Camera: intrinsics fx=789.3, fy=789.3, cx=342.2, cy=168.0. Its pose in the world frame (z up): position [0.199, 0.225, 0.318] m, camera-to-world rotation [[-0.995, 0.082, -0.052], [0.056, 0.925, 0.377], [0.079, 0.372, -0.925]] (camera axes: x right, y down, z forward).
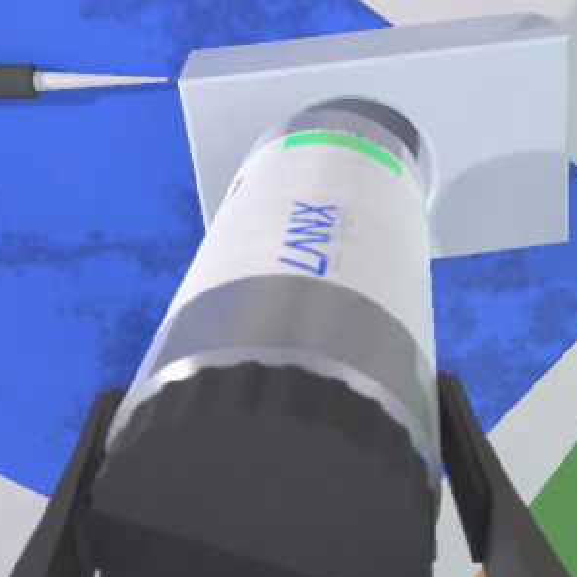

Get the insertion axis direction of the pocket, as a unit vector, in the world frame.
[0.00, 0.00, -1.00]
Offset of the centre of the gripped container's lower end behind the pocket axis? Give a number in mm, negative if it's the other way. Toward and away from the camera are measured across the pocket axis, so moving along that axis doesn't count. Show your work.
Leading end at (331, 197), pocket at (350, 180)
Gap along the axis ≈ 39.2 mm
Pushed straight in, it lands at (324, 154)
Its miss has a component of 30.5 px toward the viewer
Scale that way ≈ 2.49 px/mm
Offset = 30.5 / 2.49 = 12.2 mm
So: -12.2
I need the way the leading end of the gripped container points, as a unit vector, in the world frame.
[-0.15, 0.00, -0.99]
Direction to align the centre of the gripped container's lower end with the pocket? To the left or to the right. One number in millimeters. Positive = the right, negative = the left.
7.7
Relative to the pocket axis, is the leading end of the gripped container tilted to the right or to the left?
right
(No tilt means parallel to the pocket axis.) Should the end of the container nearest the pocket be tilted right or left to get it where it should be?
left
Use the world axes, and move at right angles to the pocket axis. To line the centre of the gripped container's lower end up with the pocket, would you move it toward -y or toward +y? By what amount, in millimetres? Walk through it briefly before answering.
Move to the right ≈ 7.7 mm, along [-0.99, -0.12, 0.00]
Move away from the viewer ≈ 12.2 mm, along [-0.12, 0.99, 0.00]
y: 7.7 × -0.12 + 12.2 × 0.99 = 11.2 mm
So: 11.2 mm +y
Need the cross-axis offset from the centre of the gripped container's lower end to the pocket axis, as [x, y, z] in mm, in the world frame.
[-9.1, 11.2, 0.0]
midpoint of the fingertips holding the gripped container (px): (281, 407)
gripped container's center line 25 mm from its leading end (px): (323, 233)
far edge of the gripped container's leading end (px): (346, 273)
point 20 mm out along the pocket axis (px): (355, 202)
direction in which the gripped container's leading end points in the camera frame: [0.07, -0.38, 0.92]
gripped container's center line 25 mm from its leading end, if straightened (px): (336, 232)
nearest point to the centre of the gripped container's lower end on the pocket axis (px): (360, 226)
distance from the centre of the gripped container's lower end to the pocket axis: 14.4 mm
